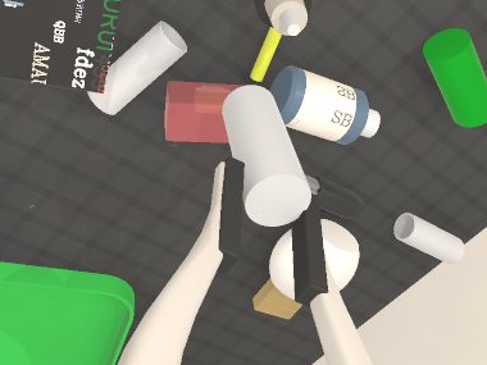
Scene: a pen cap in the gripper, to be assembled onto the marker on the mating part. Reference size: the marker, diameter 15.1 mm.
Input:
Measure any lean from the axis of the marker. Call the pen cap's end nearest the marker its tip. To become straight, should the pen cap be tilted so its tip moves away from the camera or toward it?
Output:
It should be tilted so its tip moves away from the camera.

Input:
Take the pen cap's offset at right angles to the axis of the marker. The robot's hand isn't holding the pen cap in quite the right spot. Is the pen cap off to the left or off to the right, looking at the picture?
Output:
It's off to the left.

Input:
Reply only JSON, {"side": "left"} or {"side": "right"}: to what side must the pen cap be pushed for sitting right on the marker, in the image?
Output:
{"side": "right"}

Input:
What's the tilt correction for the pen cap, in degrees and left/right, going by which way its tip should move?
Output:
5° right

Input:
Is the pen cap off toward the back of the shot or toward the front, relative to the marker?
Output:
Toward the back
